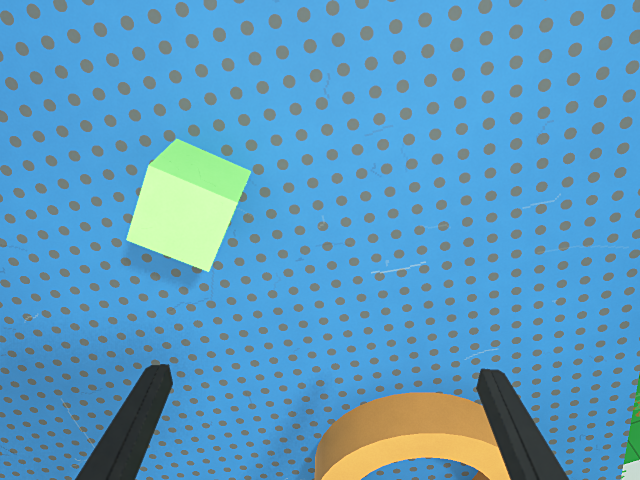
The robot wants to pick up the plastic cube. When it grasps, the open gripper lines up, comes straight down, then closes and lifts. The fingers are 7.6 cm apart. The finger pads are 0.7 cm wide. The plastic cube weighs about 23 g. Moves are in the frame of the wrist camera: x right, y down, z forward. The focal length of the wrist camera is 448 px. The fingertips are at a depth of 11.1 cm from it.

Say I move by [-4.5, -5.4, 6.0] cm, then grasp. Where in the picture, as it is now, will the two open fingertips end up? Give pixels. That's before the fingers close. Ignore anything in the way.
[106, 186] and [305, 188]

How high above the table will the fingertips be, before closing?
0.2 cm

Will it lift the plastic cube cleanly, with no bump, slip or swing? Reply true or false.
true

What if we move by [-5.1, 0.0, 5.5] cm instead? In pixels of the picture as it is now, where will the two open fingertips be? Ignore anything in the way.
[84, 329] and [288, 331]

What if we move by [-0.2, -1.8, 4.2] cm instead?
[206, 283] and [429, 286]
